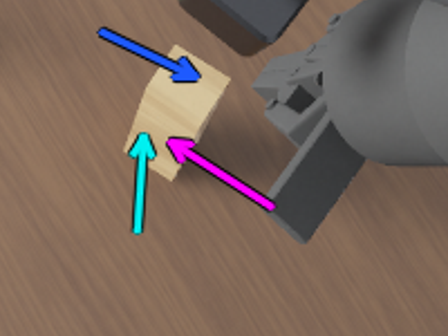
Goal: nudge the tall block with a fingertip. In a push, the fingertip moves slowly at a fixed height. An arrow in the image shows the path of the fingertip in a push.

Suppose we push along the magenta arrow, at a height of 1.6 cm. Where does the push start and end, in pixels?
From [271, 206] to [171, 142]

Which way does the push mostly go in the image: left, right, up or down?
left

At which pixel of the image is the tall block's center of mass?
[173, 117]

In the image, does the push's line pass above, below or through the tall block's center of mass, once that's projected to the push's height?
Through it

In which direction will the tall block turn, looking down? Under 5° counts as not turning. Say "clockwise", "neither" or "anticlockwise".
neither
